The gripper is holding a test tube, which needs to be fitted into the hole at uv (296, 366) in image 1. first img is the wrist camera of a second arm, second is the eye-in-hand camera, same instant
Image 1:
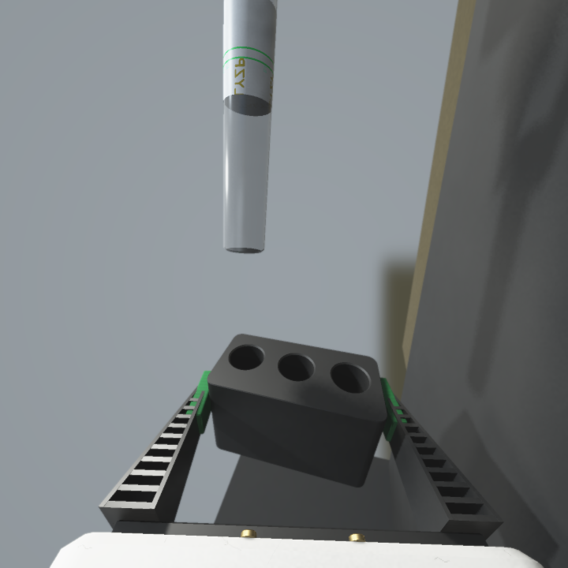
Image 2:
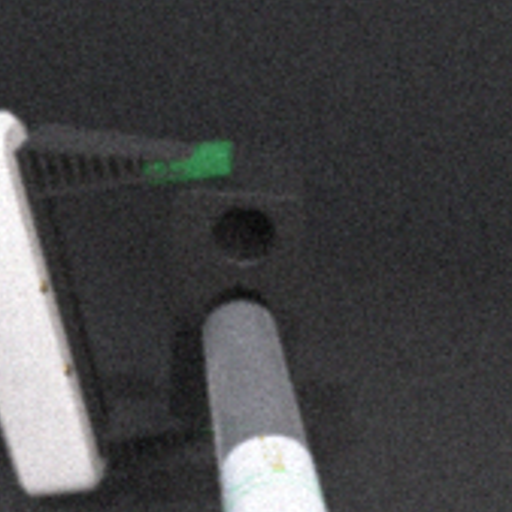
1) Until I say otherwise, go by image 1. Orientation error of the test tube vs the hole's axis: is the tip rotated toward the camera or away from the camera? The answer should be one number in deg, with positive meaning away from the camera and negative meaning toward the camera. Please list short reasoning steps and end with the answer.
If it were straight, the test tube would be seen about 73° from end-on
It's seen about 81° from end-on
Its back end leans 81 - 73 = 8° away from the camera, so its tip points toward the camera
=> -8
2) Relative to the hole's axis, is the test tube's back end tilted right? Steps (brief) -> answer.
Tip at (244, 250)
50 mm back along its center line: (247, 129)
If it were straight, that would be at (240, 123)
The difference has a component of 5.1 px right
At about 2.54 px/mm, that's 5.1 / 2.54 = 2.0 mm
Its back end leans asin(2.0 / 50) = 2° that way, so its tip points left
=> Yes
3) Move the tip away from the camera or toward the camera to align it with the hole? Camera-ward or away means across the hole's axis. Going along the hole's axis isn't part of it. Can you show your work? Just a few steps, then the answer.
Image 1: tip at (244, 250), hole at (296, 366)
Image 2: tip at (238, 331), hole at (239, 314)
Let g be the gap along the axis, d the offset away from image 1's camera, and s the offset to the right in image 1
s ≈ -28.4 mm
In image 1 it looks 48.8 mm out along the axis: 0.72 g + 0.69 d + 0.1 s = 48.8
In image 2 it looks 0.2 mm across the axis (right is positive): 0.96 d + 0.29 s = 0.2
Solving: g = 63.3 mm, d = 8.8 mm
=> Toward
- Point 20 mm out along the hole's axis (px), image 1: (299, 337)
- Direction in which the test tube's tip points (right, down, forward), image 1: [-0.08, 0.95, 0.29]
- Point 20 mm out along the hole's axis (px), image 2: (236, 344)
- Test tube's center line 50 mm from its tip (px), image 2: (262, 450)
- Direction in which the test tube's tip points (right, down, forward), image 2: [-0.15, -0.43, 0.89]
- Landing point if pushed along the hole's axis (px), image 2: (248, 235)
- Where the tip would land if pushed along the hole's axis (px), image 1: (247, 354)
